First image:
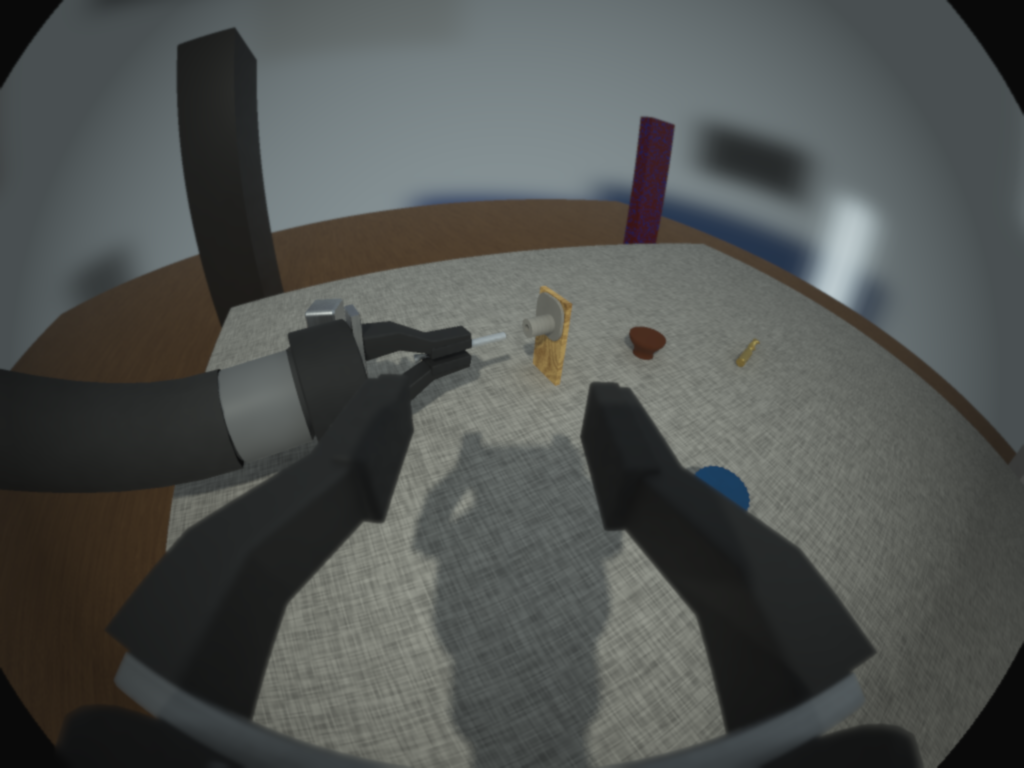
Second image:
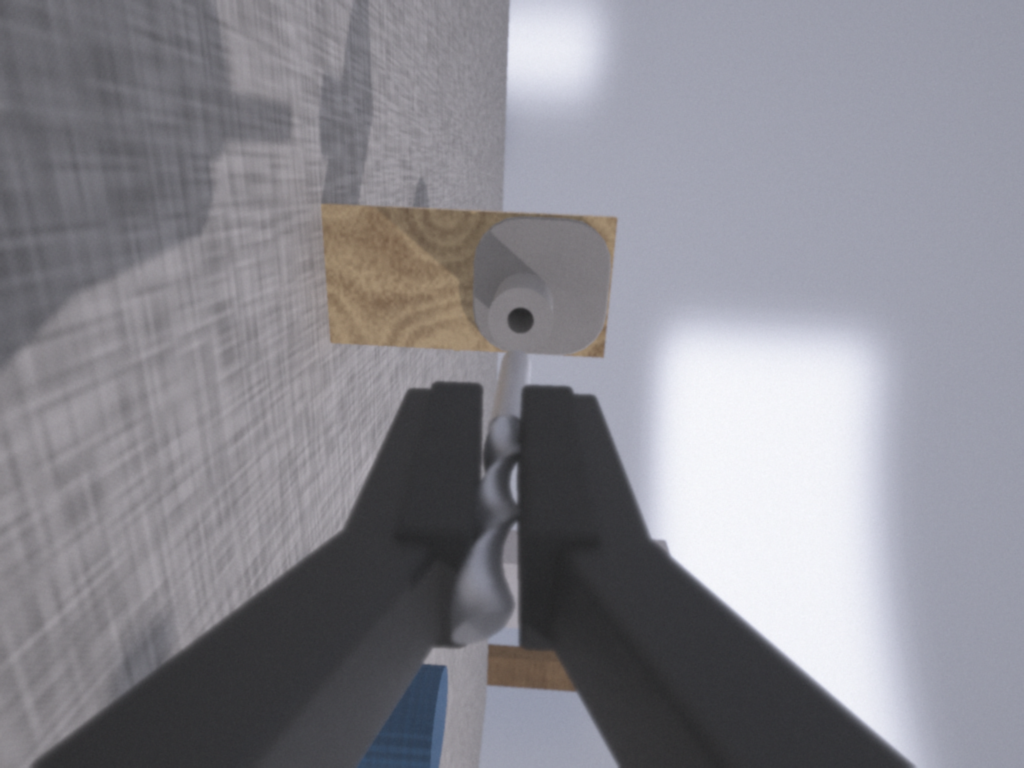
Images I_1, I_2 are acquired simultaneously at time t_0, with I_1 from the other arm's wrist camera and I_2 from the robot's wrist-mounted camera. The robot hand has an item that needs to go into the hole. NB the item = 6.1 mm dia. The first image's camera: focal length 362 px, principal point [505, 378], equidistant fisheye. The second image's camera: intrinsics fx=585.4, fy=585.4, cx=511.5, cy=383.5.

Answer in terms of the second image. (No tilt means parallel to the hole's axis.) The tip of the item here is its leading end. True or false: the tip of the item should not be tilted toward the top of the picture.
True
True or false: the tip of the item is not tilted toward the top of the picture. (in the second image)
False
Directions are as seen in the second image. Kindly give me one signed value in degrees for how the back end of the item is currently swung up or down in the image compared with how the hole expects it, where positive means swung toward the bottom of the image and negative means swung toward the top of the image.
+2°
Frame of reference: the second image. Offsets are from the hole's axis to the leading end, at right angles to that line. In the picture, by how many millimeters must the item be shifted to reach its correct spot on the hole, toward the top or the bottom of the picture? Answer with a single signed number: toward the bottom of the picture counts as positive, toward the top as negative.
-3 mm
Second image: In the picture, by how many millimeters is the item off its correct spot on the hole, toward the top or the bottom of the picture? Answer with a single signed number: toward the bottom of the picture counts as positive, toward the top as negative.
+3 mm
